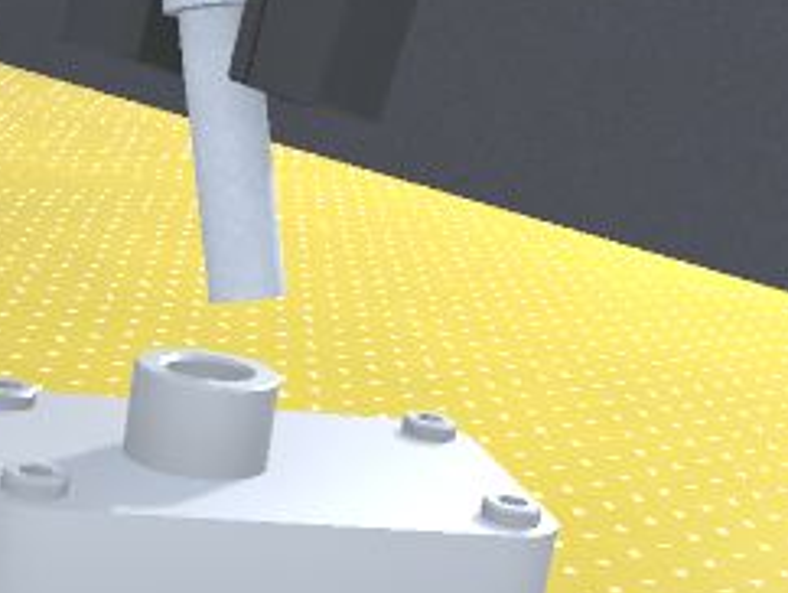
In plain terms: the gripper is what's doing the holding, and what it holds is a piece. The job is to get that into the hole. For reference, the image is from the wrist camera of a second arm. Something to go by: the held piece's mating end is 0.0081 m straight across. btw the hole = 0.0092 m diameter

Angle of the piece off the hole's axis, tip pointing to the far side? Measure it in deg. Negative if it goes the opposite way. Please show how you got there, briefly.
If it were straight, the piece would be seen about 78° from end-on
It's seen about 89° from end-on
Its back end leans 89 - 78 = 11° to the far side, so its tip points to the near side
Answer: -11
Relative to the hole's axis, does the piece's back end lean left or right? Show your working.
Tip at [248, 299]
30 mm back along its center line: [217, 12]
If it were straight, that would be at [289, 13]
The difference has a component of 72.4 px left
At about 9.83 px/mm, that's 72.4 / 9.83 = 7.4 mm
Its back end leans asin(7.4 / 30) = 14° that way, so its tip points right
Answer: Left
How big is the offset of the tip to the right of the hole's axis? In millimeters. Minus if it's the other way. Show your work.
Tip at [248, 299], hole at [208, 367]
Gap along the axis ≈ 7.7 mm
Pushed straight in, it lands at [237, 369]
Its miss has a component of 30.0 px right
Scale that way ≈ 9.51 px/mm
Offset = 30.0 / 9.51 = 3.2 mm
Answer: 3.2
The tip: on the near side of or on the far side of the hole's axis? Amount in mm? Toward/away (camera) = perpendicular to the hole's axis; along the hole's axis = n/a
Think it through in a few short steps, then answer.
Tip at [248, 299], hole at [208, 367]
Gap along the axis ≈ 7.7 mm
Pushed straight in, it lands at [237, 369]
Its miss has a component of 1.7 px to the far side
Scale that way ≈ 2.32 px/mm
Offset = 1.7 / 2.32 = 0.7 mm
Answer: Far side, 0.7 mm
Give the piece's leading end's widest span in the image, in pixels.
77 px
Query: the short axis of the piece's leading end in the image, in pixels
2 px
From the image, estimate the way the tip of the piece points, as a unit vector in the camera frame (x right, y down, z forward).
[0.10, 0.99, 0.09]
